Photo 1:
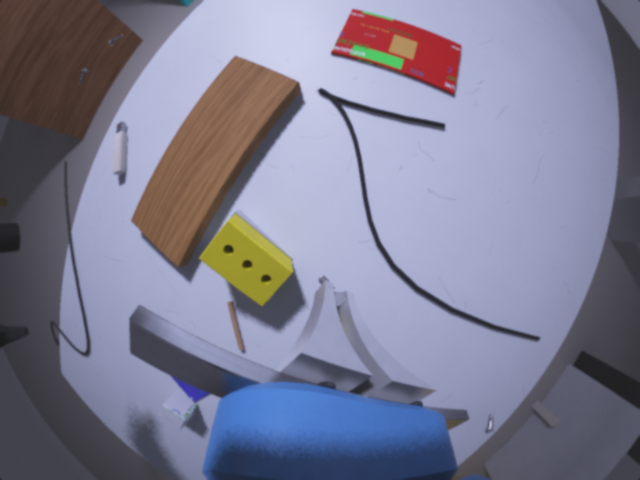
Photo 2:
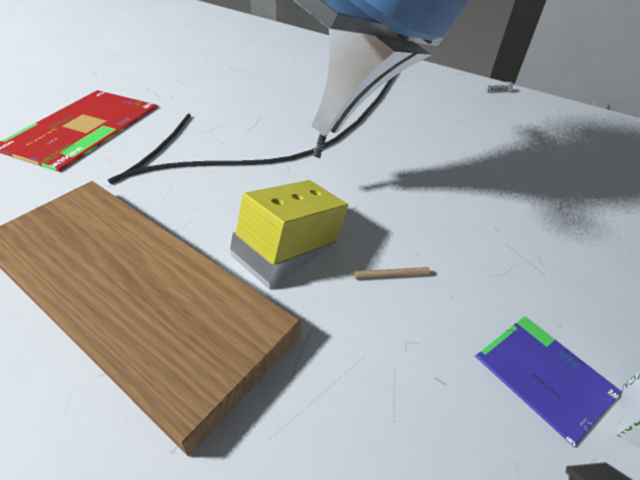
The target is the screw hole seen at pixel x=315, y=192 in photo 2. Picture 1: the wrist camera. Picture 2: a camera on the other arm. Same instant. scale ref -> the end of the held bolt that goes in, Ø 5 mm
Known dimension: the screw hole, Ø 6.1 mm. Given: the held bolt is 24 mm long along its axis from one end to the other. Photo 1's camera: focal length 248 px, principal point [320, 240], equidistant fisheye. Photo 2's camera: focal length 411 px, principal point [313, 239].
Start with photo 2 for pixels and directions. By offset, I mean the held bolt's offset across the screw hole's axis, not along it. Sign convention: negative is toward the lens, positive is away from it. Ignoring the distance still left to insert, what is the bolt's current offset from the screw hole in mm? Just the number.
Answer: 31
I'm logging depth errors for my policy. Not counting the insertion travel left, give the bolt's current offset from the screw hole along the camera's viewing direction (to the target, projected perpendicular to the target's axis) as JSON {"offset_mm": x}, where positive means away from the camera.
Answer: {"offset_mm": 31}
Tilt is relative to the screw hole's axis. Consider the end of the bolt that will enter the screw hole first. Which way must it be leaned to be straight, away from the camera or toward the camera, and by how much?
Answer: Away from the camera, 8.4°
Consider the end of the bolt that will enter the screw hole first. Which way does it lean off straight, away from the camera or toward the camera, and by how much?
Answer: Toward the camera, 8.4°
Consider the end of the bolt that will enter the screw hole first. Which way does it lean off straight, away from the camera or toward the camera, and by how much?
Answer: Toward the camera, 8.4°
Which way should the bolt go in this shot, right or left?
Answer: It should go right.
